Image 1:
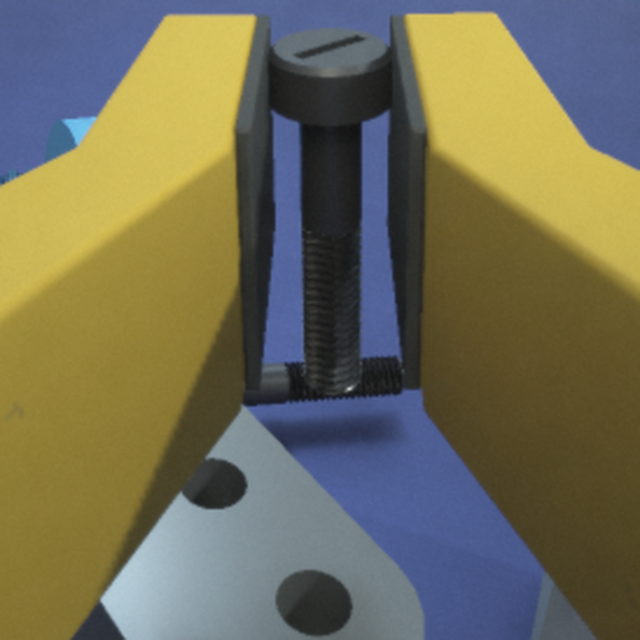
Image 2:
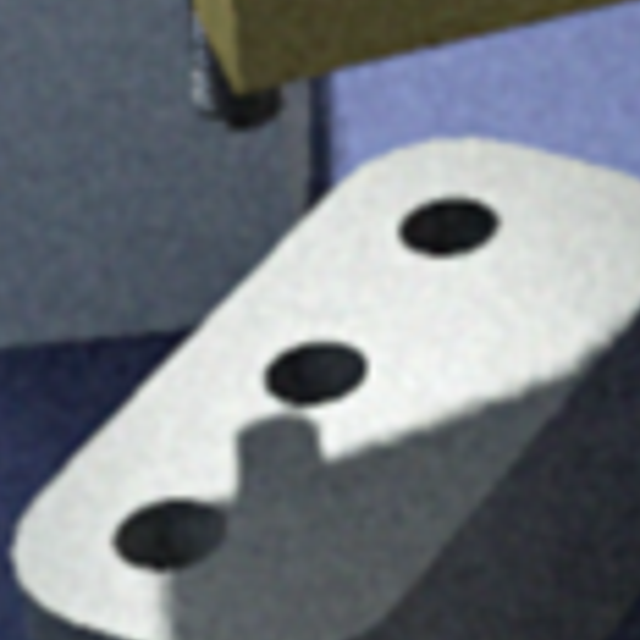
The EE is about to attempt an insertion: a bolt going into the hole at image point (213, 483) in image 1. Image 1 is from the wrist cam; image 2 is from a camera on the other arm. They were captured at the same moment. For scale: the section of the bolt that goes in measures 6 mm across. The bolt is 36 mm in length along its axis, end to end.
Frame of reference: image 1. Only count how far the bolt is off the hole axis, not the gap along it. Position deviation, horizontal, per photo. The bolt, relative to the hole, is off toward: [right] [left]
Right
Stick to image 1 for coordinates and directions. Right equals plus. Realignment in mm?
-10.9 mm
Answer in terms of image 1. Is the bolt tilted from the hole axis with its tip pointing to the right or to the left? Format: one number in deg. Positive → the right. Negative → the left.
7
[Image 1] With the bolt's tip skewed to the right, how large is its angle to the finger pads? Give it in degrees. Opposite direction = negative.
0
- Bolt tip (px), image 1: (332, 377)
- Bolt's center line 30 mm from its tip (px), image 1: (330, 106)
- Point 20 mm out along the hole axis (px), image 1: (230, 325)
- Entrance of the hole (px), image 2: (316, 373)
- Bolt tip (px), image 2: (242, 104)
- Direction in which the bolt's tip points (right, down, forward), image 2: [-0.06, 0.80, 0.60]
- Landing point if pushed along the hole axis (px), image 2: (265, 284)
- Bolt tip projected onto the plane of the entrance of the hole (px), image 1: (314, 494)
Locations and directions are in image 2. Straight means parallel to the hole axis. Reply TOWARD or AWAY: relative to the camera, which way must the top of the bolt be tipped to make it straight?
AWAY
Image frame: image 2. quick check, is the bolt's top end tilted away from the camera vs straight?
no
